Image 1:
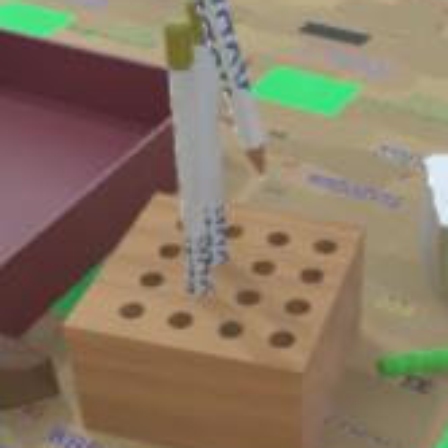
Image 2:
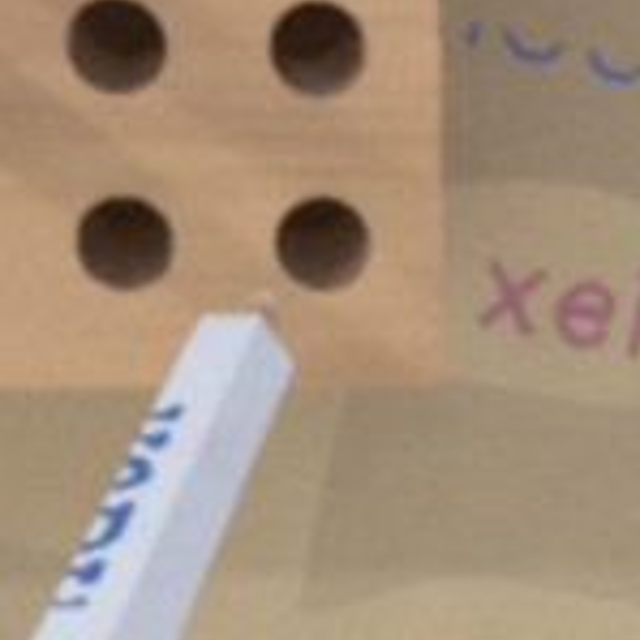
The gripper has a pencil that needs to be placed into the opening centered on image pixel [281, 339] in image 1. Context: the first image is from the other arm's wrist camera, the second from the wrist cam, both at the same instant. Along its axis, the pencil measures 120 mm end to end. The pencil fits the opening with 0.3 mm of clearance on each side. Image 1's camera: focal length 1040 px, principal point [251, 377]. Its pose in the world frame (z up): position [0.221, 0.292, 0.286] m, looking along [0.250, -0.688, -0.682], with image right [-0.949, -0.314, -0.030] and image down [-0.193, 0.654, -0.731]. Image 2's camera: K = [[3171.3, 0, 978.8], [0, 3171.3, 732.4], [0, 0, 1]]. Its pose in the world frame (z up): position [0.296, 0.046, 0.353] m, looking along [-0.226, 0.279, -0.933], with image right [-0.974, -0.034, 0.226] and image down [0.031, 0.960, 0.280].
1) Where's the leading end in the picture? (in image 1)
[264, 181]
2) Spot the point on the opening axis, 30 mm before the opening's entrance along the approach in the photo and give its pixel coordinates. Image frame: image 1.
[280, 253]
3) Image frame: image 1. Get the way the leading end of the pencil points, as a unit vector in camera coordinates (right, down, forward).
[0.24, 0.63, 0.74]
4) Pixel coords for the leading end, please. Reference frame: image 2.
[267, 297]
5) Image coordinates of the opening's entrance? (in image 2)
[322, 244]
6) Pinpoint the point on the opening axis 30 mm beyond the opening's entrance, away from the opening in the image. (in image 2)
[336, 301]
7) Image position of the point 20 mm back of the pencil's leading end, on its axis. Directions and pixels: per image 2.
[216, 404]
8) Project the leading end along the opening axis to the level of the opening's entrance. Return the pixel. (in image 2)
[257, 203]
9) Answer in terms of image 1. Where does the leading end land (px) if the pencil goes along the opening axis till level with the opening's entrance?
[268, 329]
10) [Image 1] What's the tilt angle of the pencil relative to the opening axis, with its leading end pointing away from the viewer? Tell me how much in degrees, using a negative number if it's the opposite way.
7
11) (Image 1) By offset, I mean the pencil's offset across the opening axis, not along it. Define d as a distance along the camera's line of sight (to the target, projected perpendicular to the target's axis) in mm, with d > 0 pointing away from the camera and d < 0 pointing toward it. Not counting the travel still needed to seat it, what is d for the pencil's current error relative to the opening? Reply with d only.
5
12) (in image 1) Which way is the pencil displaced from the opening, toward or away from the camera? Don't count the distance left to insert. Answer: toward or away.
away
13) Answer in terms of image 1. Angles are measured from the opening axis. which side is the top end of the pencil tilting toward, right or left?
left
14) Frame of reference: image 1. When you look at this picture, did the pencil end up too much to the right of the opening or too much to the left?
left
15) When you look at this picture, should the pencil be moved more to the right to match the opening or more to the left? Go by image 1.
right
